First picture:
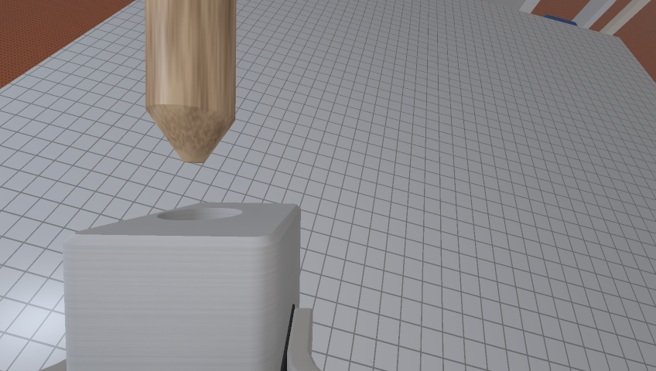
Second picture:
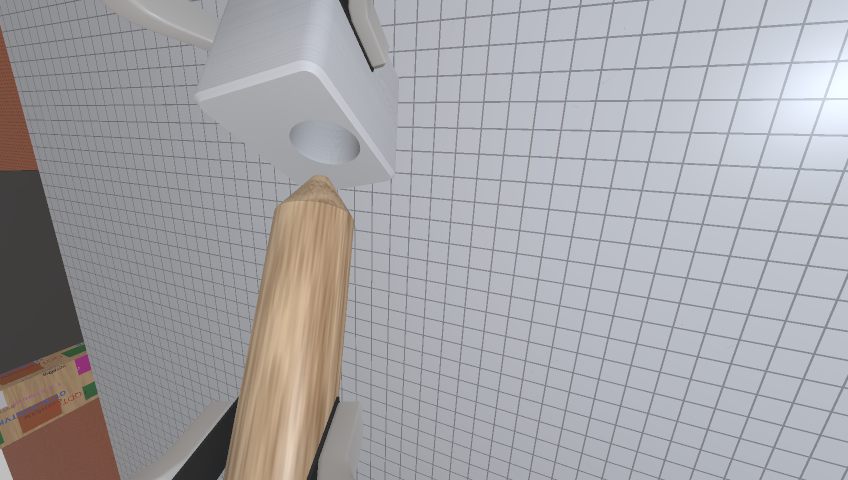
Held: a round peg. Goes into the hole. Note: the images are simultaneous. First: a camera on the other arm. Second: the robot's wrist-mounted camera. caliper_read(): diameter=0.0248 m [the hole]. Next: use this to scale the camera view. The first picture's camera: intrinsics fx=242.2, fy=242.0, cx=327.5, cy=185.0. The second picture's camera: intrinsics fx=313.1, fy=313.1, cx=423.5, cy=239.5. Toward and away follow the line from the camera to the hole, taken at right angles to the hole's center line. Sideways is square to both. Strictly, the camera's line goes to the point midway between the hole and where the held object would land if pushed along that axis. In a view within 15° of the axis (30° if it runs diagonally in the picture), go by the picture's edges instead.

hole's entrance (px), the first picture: (202, 213)
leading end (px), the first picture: (194, 162)
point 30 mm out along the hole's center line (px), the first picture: (202, 121)
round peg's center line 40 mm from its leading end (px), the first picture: (194, 33)
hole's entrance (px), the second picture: (325, 144)
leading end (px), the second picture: (321, 179)
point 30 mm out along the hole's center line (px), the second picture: (315, 218)
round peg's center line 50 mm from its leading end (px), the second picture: (300, 332)
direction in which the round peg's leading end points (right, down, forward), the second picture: [0.00, -0.93, 0.36]
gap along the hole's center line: 17 mm
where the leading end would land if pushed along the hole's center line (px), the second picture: (326, 139)
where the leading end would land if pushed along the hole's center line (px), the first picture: (194, 214)
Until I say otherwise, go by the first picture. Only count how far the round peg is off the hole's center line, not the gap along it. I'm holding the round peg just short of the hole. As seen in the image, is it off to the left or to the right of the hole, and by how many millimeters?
To the left, 2 mm
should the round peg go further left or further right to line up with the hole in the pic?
further right
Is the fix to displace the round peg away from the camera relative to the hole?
Yes
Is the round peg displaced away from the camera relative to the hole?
No
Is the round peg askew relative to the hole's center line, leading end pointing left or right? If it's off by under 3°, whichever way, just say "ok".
ok
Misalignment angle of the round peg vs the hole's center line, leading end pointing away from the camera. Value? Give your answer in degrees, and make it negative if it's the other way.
-1
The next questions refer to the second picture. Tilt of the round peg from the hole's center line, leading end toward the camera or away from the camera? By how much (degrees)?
toward, 1°
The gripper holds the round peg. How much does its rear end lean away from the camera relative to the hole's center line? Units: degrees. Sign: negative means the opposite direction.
+1
